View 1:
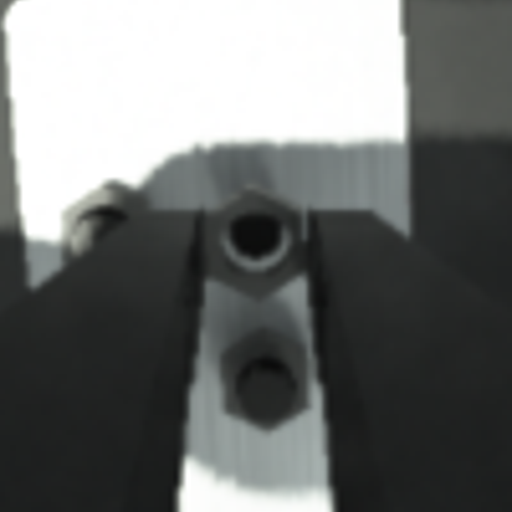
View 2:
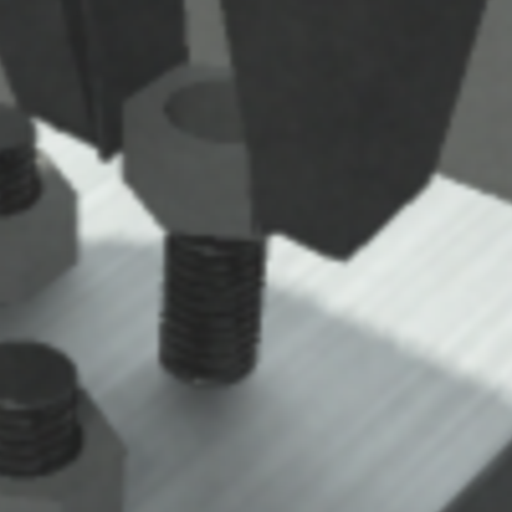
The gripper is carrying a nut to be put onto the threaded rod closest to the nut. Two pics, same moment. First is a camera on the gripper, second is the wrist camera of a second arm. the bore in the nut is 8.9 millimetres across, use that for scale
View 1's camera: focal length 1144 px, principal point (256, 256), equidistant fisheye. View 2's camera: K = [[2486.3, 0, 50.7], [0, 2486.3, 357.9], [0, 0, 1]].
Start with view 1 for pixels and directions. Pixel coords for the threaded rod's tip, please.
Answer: (256, 233)
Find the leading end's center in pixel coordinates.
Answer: (255, 236)
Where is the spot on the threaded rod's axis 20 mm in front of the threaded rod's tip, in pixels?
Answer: (255, 262)
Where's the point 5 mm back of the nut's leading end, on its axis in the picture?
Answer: (255, 243)
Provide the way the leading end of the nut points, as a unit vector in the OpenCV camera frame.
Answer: [0.00, -0.19, 0.98]
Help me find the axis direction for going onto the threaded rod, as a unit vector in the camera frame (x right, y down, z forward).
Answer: [0.00, -0.20, 0.98]
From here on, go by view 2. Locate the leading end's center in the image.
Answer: (220, 191)
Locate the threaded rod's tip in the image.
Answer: (217, 222)
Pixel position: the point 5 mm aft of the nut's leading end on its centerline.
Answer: (224, 132)
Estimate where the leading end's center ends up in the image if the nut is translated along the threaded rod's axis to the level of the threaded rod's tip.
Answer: (217, 222)
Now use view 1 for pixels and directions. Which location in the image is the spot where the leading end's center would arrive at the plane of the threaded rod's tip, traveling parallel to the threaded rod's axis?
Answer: (256, 233)
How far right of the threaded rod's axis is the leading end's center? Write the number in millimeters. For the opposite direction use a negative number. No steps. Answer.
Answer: 0.0
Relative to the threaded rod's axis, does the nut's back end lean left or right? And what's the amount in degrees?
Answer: 0°
